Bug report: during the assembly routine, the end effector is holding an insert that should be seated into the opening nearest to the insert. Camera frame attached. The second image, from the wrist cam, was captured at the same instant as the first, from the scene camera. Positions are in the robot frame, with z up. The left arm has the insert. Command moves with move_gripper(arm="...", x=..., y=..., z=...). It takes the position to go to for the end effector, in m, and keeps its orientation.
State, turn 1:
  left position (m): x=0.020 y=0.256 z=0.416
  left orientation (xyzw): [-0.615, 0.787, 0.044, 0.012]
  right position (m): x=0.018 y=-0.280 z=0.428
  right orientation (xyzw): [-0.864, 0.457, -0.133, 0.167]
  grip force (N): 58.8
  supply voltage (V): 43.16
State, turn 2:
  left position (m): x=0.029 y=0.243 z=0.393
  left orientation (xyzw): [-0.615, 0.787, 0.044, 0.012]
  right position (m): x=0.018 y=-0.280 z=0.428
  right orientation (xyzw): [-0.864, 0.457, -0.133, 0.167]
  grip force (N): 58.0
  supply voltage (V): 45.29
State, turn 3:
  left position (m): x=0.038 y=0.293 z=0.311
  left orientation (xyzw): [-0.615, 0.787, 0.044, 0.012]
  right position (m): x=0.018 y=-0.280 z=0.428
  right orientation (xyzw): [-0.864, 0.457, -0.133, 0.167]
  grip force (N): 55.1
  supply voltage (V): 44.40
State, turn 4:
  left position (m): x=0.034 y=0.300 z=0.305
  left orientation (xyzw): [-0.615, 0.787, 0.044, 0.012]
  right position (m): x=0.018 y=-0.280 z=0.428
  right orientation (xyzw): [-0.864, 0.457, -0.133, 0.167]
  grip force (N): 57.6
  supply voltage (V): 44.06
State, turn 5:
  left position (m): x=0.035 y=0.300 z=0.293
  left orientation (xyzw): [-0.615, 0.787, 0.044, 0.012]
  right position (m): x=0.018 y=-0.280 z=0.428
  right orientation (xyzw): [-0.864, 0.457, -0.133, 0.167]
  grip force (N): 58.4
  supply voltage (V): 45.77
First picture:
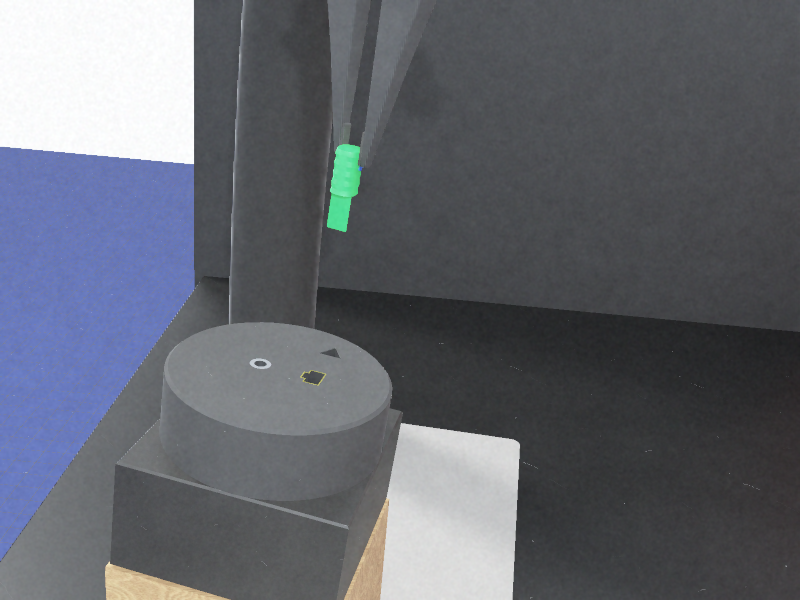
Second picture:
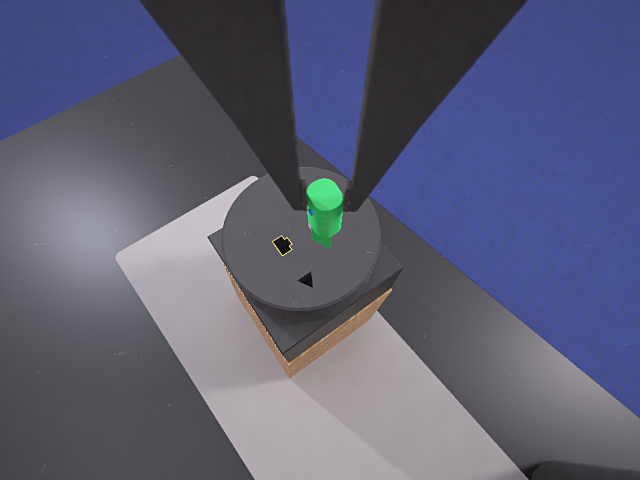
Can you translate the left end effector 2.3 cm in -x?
move_gripper(arm="left", x=0.012, y=0.300, z=0.293)
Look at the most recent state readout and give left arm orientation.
[-0.615, 0.787, 0.044, 0.012]
